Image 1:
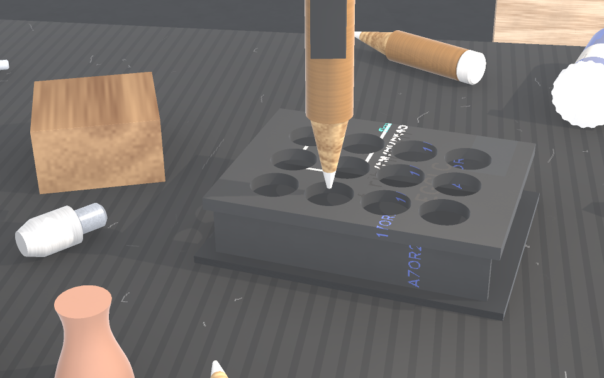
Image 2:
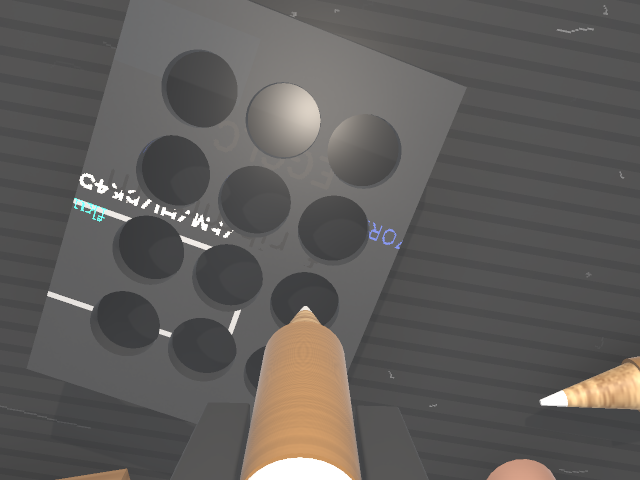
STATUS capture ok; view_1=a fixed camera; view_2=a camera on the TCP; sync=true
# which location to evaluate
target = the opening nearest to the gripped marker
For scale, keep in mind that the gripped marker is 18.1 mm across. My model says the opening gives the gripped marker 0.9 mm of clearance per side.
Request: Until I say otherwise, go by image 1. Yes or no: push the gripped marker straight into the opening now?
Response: Yes. It's lined up and straight, so push it straight in.
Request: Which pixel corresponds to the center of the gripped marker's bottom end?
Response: (329, 187)
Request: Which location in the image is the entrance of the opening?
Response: (329, 193)
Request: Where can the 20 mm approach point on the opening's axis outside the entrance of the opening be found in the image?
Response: (329, 148)
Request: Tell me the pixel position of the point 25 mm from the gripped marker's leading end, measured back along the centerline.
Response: (329, 130)
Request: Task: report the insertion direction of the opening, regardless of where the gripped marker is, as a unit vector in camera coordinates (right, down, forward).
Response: [0.01, 0.87, 0.49]
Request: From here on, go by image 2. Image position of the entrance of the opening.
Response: (304, 305)
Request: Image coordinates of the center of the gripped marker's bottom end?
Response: (305, 308)
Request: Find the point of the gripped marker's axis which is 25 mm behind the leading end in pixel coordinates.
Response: (304, 346)
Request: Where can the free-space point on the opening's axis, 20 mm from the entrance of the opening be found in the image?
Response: (303, 333)
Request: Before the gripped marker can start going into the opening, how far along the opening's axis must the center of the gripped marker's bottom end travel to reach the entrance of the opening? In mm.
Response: 2.8 mm
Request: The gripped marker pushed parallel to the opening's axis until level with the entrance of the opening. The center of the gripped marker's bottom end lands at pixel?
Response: (305, 305)
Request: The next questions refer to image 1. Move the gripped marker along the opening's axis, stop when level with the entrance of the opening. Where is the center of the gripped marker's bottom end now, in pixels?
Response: (329, 193)
